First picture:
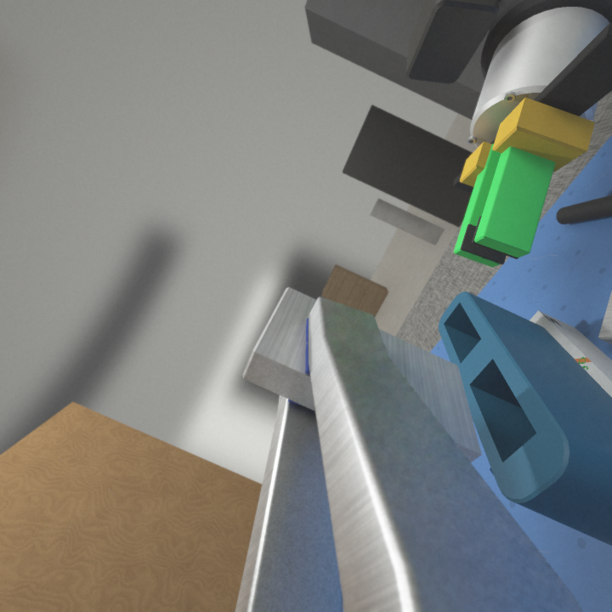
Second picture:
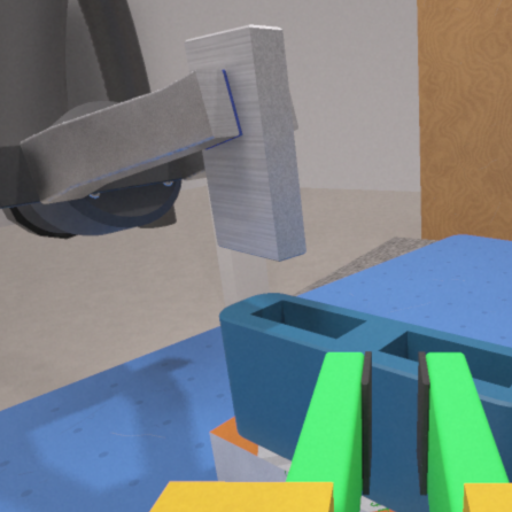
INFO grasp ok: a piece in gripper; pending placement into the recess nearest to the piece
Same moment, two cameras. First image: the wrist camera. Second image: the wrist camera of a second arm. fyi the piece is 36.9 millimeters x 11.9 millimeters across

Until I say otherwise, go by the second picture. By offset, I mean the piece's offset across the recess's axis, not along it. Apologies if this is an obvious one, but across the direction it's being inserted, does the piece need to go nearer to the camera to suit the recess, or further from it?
nearer

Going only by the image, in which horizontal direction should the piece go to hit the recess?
Rightward
